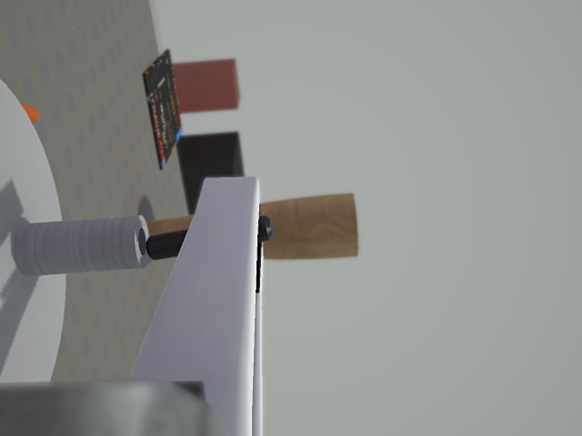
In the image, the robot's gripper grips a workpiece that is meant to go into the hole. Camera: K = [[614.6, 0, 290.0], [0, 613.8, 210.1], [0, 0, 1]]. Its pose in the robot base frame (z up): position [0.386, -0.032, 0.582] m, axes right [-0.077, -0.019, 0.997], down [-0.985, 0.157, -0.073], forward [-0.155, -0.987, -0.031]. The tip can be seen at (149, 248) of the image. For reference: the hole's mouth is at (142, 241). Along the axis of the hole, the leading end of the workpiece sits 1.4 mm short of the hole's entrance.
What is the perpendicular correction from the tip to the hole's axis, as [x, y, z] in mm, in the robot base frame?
[2.3, 0.9, 0.0]

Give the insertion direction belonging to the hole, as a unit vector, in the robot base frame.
[0.00, 0.00, -1.00]

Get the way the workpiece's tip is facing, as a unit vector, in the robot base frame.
[-0.11, -0.05, -0.99]

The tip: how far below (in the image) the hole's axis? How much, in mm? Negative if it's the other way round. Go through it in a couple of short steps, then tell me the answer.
Tip at (149, 248), hole at (142, 241)
Gap along the axis ≈ 1.4 mm
Pushed straight in, it lands at (144, 248)
Its miss has a component of 7.5 px toward the bottom of the picture
Scale that way ≈ 3.52 px/mm
Offset = 7.5 / 3.52 = 2.1 mm
So: 2.1

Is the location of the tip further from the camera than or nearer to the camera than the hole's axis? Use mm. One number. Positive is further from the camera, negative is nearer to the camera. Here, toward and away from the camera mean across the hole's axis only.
1.3

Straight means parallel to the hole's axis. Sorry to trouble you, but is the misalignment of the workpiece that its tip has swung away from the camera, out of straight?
Yes

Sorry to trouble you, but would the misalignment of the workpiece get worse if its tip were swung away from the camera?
Yes

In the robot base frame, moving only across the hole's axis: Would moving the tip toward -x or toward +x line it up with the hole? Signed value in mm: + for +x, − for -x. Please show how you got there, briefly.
Move toward the bottom of the picture ≈ -2.1 mm, along [-0.98, 0.19, 0.00]
Move further from the camera ≈ -1.3 mm, along [-0.19, -0.98, 0.00]
x: -2.1 × -0.98 + -1.3 × -0.19 = 2.3 mm
So: 2.3
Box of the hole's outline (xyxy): [138, 227, 146, 255]
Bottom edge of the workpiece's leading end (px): (150, 257)
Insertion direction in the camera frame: [-1.00, 0.07, 0.03]
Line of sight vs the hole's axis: 75 deg
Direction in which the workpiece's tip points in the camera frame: [-0.98, 0.17, 0.09]
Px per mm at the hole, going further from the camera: 1.0
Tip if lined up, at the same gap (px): (147, 241)
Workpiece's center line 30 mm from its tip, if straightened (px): (254, 241)
